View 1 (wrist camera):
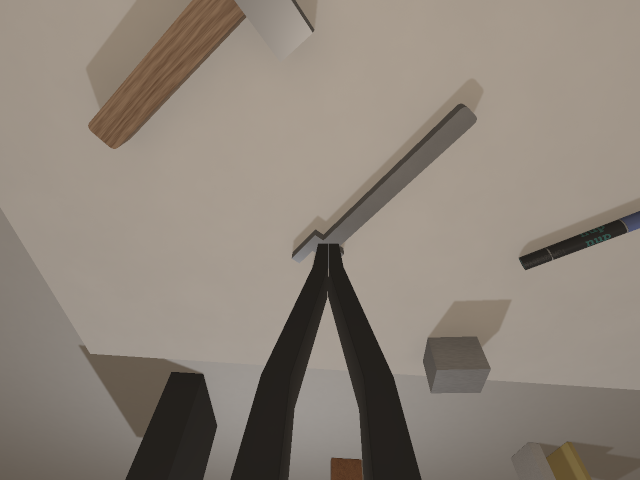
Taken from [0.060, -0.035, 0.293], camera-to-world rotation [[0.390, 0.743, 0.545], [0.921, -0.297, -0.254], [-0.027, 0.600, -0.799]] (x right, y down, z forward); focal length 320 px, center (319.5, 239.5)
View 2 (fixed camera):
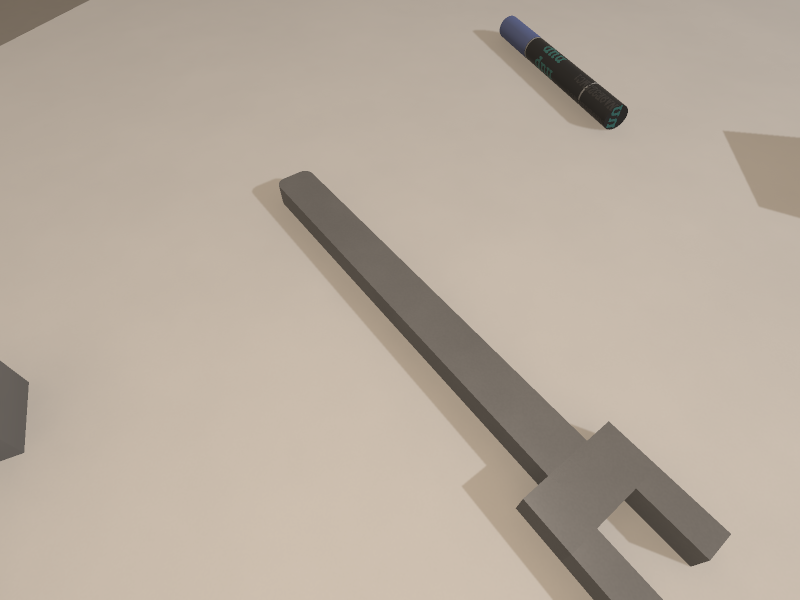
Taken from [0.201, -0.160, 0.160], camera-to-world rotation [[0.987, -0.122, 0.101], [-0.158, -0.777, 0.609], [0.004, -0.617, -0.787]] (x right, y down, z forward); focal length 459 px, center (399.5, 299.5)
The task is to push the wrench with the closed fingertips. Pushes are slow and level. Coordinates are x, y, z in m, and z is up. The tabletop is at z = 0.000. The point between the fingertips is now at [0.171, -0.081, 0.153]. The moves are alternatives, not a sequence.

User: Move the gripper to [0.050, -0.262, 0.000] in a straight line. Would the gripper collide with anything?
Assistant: Yes.

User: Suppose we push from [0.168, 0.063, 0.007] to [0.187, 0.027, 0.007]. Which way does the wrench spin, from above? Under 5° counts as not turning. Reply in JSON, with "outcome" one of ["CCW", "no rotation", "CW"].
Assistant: {"outcome": "no rotation"}

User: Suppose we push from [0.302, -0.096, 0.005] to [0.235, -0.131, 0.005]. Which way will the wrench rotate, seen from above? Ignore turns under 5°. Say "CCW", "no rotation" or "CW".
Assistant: CW

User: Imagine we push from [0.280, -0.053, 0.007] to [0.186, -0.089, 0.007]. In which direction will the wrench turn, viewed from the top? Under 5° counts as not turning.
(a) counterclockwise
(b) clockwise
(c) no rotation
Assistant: b

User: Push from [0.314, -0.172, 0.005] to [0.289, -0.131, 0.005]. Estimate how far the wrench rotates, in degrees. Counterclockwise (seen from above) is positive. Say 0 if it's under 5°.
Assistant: 0

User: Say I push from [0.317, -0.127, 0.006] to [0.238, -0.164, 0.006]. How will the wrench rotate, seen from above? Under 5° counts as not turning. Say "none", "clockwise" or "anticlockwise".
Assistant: clockwise

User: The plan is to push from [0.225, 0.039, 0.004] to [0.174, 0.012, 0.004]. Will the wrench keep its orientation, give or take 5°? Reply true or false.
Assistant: false

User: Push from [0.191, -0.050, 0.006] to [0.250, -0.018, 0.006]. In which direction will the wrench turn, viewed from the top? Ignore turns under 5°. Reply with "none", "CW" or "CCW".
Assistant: CW

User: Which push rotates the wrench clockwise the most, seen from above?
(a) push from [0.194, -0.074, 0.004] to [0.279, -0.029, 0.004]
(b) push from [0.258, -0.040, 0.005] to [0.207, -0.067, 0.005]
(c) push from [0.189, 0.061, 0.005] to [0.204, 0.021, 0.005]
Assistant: (a)

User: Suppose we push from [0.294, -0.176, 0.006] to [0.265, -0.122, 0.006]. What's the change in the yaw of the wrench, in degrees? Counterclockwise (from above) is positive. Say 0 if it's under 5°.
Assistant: 0
